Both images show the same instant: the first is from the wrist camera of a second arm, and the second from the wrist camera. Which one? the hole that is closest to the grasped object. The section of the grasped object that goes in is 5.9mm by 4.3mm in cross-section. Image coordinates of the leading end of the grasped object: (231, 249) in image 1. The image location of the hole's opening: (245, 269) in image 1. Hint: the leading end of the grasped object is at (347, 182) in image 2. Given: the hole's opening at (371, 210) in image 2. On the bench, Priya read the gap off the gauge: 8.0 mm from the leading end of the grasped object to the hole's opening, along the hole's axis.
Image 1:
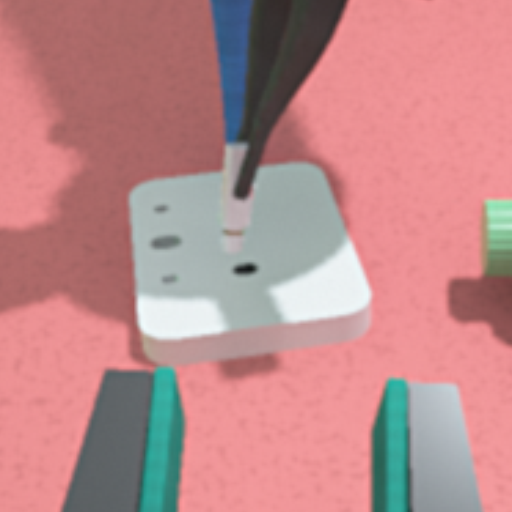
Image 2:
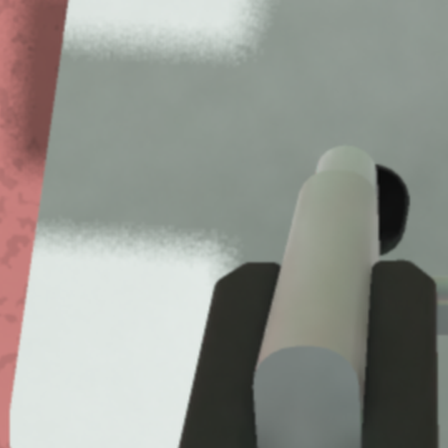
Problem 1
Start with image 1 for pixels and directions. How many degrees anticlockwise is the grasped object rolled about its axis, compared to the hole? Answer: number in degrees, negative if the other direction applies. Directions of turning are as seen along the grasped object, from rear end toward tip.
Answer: 10
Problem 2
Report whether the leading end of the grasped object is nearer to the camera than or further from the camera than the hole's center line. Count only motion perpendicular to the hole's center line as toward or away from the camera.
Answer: Nearer
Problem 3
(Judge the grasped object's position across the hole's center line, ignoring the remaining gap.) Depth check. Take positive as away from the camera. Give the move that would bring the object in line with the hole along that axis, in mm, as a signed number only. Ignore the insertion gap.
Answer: +1.1
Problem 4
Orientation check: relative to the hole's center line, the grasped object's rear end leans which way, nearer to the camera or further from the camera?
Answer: Further
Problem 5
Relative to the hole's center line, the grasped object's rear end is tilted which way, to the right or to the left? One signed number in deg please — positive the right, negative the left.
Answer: 11
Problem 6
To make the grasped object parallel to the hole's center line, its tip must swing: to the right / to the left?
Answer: Right
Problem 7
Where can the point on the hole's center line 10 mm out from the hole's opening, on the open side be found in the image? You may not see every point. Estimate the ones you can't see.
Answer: (242, 240)
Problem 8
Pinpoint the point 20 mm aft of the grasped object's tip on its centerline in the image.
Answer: (238, 183)
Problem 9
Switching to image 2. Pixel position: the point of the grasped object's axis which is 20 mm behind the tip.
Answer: (325, 319)
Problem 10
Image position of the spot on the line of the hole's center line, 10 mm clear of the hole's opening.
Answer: (343, 237)
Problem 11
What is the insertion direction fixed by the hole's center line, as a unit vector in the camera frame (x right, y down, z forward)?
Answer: [0.15, -0.11, 0.98]
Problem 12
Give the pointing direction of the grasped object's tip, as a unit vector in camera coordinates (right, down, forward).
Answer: [0.01, -0.33, 0.94]
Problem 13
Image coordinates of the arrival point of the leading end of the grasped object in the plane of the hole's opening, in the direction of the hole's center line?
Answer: (368, 165)
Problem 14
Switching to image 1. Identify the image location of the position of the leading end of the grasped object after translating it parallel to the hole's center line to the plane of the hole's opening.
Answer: (233, 272)
